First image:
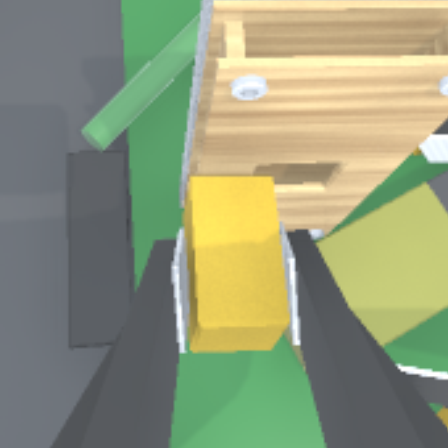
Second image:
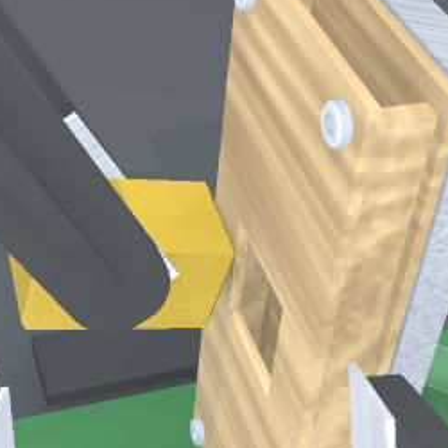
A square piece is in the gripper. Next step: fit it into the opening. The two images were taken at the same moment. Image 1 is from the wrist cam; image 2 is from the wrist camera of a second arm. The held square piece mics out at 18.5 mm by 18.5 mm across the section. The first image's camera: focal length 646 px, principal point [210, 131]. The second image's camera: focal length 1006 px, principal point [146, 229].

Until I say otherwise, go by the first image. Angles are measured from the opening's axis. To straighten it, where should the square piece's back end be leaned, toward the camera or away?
It should be leaned away from the camera.
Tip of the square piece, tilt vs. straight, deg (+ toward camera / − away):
-11°
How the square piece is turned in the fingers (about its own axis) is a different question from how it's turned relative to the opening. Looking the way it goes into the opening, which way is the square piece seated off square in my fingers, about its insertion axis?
Clockwise
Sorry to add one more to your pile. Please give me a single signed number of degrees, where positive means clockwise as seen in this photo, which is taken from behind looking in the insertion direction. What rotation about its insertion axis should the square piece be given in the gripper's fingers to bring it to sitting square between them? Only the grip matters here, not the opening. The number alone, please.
-10
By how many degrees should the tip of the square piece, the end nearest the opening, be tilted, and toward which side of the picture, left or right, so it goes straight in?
2° to the right
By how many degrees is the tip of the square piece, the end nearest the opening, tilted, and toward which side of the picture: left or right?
2° to the left
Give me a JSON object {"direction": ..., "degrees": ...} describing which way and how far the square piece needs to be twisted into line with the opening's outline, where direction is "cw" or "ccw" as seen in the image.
{"direction": "ccw", "degrees": 3}
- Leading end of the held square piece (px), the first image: [225, 193]
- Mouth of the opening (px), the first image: [293, 178]
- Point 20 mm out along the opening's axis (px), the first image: [302, 262]
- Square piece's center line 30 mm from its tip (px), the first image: [236, 319]
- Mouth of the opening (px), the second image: [253, 309]
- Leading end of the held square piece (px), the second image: [209, 254]
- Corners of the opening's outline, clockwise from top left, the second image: [240, 227], [280, 308], [266, 391], [230, 309]
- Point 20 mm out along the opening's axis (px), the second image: [137, 328]
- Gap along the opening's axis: 0.27 cm
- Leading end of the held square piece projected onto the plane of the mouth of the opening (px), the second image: [223, 252]
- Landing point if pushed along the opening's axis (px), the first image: [225, 182]
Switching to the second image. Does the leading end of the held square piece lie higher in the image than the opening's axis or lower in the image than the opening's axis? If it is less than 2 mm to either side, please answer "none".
Higher
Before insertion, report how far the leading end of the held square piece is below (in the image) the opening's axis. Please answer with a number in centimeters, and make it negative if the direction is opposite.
-1.05
